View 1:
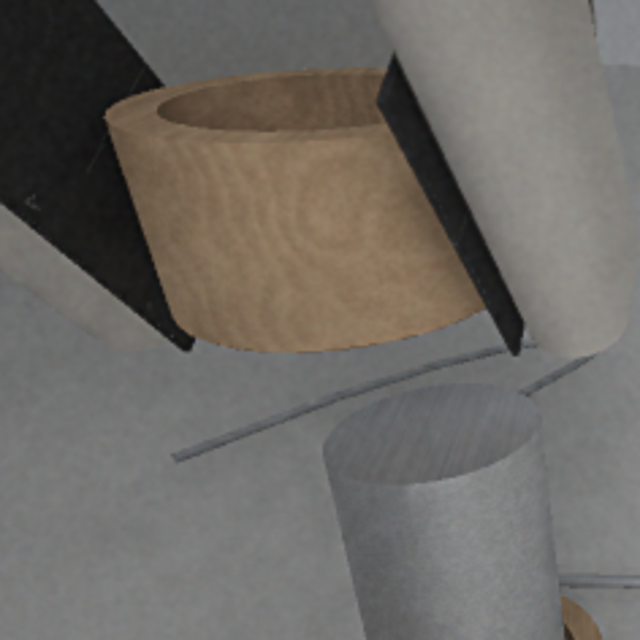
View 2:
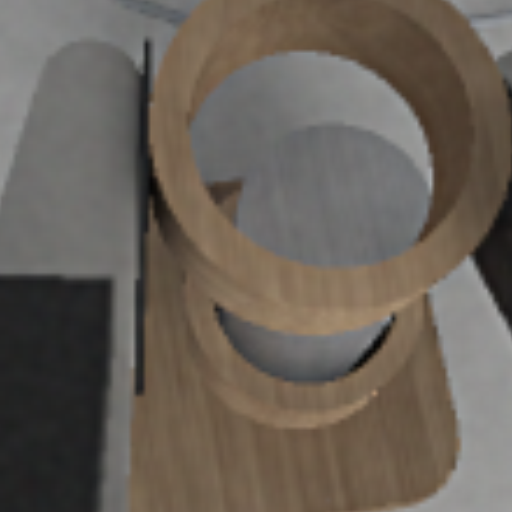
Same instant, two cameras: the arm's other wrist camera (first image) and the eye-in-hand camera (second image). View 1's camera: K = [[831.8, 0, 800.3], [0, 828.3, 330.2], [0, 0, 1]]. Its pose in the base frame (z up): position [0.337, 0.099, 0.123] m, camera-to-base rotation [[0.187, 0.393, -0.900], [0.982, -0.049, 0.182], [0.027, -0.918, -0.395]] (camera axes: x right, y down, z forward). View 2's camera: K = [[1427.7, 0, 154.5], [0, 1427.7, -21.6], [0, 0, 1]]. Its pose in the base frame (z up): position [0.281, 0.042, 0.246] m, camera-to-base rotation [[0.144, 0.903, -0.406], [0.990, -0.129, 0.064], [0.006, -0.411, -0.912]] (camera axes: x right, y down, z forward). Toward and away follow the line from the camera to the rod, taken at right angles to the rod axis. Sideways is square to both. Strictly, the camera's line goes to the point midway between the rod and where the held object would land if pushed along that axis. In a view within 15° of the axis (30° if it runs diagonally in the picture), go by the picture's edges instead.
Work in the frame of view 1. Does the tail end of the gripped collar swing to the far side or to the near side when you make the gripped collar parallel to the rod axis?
far side
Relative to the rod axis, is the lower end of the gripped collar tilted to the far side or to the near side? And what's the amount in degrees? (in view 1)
4° to the far side
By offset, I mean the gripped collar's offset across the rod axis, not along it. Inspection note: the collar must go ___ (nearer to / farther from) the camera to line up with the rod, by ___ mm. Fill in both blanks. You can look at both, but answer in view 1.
Nearer to, 2.8 mm
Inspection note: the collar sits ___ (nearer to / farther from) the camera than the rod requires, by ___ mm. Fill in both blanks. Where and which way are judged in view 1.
Farther from, 2.8 mm
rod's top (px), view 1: (435, 428)
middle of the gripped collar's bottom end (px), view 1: (361, 279)
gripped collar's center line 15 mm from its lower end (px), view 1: (333, 154)
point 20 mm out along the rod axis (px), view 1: (411, 280)
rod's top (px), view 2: (337, 219)
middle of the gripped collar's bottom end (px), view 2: (307, 171)
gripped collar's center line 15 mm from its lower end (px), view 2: (324, 139)
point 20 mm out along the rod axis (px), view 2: (359, 173)
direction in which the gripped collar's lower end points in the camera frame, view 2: [-0.02, 0.35, 0.94]
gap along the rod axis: 19.9 mm
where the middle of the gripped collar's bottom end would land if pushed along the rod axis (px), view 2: (291, 216)
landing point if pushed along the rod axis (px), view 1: (389, 427)
